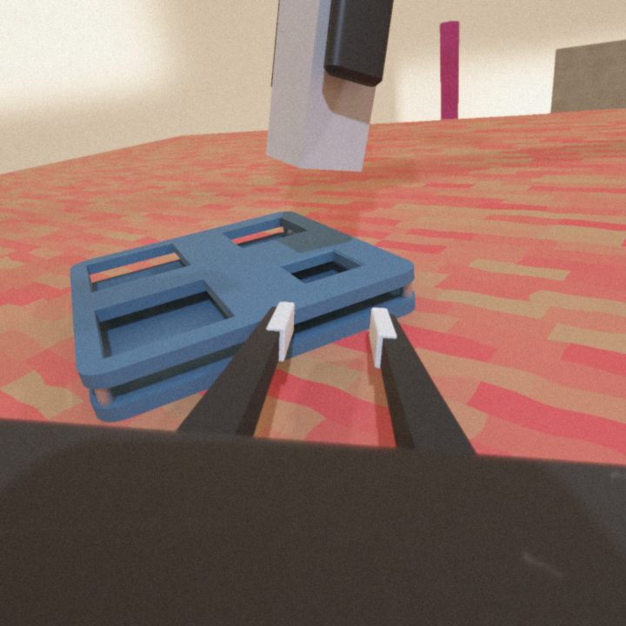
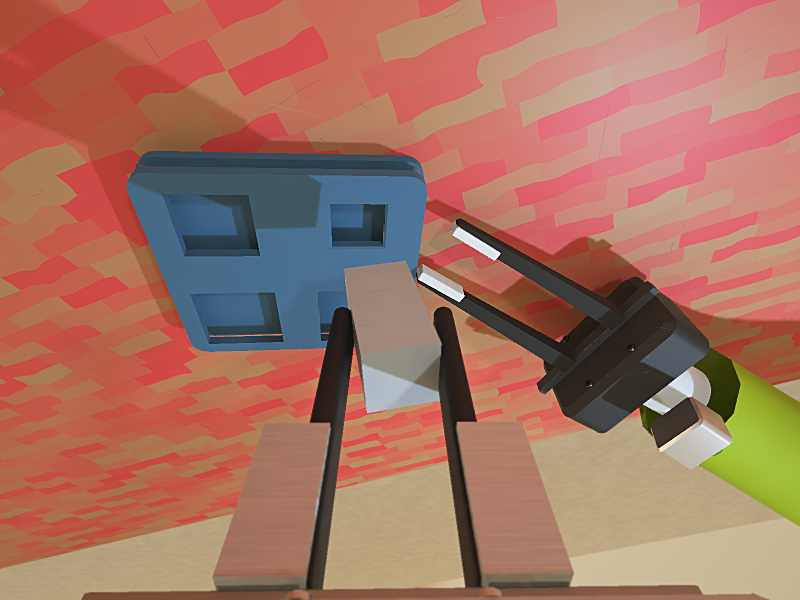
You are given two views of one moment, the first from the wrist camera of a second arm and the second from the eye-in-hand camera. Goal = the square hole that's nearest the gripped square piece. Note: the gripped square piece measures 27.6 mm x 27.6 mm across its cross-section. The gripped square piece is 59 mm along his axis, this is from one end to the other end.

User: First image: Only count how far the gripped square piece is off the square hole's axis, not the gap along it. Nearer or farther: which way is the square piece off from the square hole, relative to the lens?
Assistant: Nearer
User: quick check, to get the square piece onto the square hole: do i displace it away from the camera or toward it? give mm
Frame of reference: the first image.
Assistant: away from the camera, 7 mm
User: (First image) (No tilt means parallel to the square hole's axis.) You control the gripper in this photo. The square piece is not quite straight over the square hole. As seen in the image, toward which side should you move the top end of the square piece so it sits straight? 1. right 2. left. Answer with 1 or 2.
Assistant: 2
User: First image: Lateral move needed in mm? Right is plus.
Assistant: -2 mm
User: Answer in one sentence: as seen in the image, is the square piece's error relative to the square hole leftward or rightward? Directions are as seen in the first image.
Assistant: Its error is rightward.
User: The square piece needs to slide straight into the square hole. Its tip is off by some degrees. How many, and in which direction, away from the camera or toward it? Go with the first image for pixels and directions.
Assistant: 1.6 degrees, toward the camera.
